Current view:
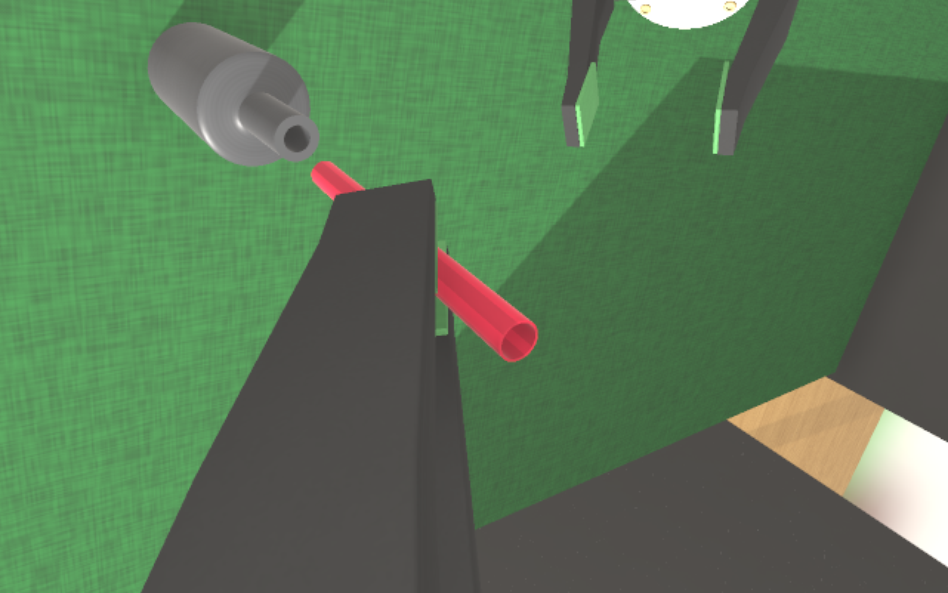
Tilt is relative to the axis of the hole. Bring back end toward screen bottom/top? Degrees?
Toward screen bottom, 2°
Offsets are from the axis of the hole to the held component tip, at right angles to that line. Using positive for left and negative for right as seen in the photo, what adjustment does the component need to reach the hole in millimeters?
-3.7 mm
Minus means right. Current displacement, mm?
3.7 mm
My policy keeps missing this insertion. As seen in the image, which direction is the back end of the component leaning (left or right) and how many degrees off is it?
Left, 5 degrees
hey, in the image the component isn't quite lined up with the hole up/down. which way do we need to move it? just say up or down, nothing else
up
